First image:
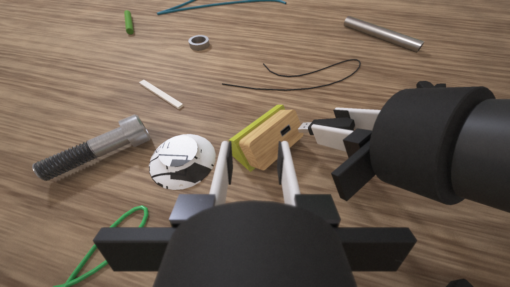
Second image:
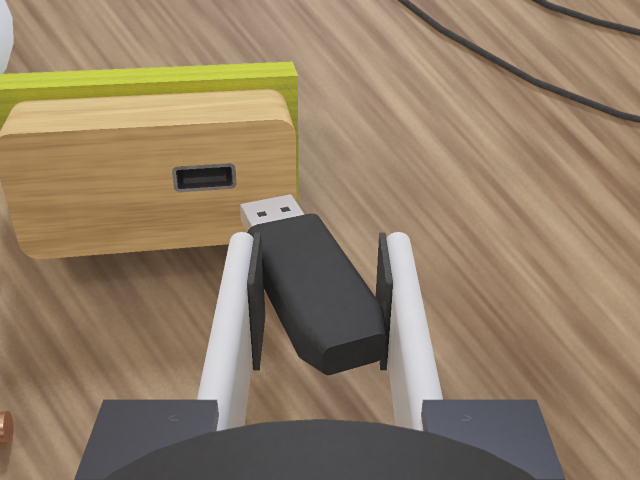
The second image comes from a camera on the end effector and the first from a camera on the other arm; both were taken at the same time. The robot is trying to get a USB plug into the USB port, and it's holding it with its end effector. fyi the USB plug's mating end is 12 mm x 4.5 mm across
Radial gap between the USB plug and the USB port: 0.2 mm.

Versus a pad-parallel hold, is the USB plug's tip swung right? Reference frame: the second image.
No
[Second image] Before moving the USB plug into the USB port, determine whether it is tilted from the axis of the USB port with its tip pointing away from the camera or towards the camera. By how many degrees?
2 degrees towards
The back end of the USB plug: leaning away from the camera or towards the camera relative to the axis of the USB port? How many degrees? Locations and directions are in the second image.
2 degrees away
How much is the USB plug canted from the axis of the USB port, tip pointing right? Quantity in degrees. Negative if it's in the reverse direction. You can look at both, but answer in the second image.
-12
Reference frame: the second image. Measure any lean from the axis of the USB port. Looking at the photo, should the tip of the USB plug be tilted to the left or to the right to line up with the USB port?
To the right.
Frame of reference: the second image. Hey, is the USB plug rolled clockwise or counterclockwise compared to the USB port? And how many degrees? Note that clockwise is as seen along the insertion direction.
1 degree counterclockwise
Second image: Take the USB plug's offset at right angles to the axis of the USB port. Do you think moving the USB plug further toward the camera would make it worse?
No
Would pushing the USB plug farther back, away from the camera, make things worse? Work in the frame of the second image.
Yes
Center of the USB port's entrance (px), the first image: [285, 130]
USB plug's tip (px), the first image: [301, 127]
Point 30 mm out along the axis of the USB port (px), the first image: [309, 132]
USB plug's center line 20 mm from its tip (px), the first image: [319, 127]
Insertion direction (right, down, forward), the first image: [-0.57, -0.12, 0.81]
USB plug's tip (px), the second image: [266, 207]
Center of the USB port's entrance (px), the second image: [204, 177]
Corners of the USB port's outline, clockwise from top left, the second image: [175, 169], [231, 166], [232, 185], [177, 189]
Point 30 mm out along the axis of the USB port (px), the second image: [208, 253]
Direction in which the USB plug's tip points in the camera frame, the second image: [-0.36, -0.54, 0.76]
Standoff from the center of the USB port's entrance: 7 mm
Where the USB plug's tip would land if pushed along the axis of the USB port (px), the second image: [262, 190]
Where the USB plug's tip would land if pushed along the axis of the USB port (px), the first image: [295, 127]
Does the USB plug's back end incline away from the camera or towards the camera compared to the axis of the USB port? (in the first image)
Away
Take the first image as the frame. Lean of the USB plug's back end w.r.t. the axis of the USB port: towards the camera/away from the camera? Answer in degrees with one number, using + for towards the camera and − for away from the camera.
-11
